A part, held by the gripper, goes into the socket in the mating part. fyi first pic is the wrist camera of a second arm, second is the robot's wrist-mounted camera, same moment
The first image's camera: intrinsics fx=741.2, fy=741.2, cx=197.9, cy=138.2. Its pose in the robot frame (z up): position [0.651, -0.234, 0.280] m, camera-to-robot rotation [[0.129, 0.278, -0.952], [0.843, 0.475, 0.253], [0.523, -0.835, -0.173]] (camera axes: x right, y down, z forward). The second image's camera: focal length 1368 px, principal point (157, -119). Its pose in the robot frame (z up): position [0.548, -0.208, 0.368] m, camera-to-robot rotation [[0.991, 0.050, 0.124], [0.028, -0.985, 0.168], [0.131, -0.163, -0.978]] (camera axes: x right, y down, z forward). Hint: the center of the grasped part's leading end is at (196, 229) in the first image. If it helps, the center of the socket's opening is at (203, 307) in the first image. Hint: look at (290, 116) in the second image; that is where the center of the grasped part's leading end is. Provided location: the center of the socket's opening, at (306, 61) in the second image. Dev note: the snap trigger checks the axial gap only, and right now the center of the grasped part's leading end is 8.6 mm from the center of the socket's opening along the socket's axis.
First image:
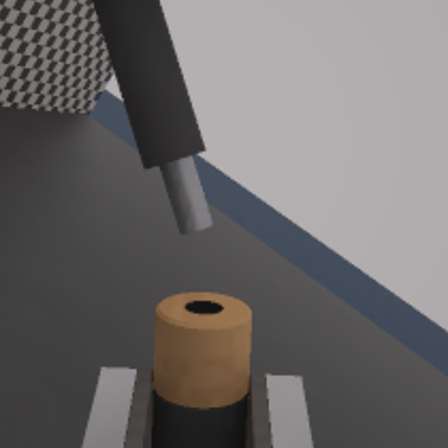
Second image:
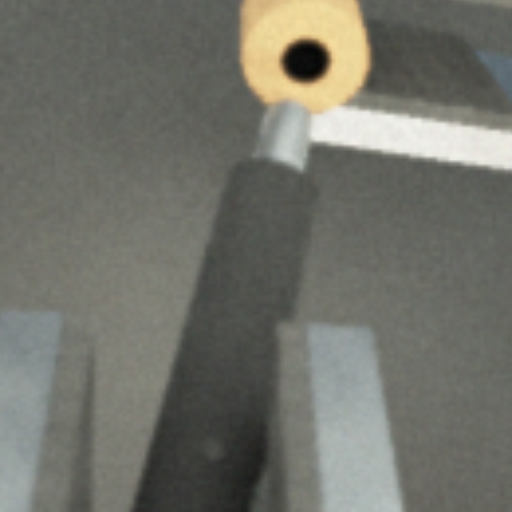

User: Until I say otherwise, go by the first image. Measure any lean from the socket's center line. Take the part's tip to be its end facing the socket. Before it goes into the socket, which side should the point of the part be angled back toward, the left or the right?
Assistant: It should be angled back toward the left.
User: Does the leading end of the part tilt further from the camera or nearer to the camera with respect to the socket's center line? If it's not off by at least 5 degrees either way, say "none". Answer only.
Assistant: nearer
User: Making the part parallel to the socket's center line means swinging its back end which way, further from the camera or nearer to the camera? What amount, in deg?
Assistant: 8 degrees nearer
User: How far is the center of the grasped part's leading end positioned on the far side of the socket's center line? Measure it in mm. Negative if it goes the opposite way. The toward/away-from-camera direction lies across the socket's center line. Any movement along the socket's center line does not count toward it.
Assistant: 1.5
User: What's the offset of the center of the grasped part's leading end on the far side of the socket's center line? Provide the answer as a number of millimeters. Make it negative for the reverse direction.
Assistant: 1.5
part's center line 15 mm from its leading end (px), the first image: (157, 104)
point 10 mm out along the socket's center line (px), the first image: (207, 221)
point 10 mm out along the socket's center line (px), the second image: (313, 116)
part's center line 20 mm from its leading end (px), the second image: (241, 317)
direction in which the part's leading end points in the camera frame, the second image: [0.25, -0.57, 0.78]
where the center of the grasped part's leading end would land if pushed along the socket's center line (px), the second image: (285, 68)
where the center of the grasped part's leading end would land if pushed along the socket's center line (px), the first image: (193, 302)
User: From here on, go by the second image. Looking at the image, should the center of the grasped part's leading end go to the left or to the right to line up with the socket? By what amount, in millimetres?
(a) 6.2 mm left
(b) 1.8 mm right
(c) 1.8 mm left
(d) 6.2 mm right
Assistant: b
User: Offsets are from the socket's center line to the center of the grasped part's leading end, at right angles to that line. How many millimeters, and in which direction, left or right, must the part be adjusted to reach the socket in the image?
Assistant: 1.8 mm, right
